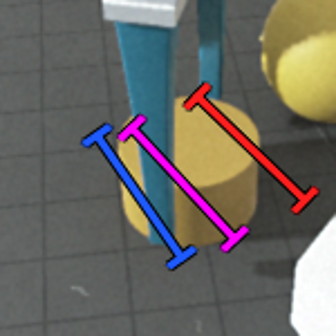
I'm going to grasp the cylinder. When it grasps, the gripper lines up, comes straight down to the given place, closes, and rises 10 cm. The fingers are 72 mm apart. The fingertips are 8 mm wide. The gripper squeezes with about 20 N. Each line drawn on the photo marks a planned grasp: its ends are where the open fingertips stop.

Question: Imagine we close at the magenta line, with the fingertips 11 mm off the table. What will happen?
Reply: It's held firmly, and lifts cleanly.
